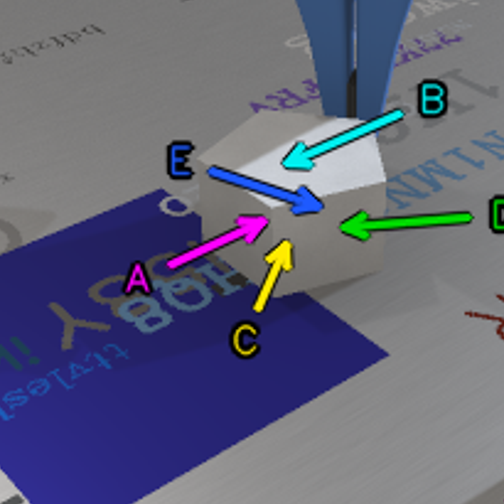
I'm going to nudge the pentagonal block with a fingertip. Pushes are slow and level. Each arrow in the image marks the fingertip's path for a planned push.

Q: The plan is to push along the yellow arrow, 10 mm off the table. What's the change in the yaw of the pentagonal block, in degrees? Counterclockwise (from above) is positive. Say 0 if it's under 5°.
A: 0
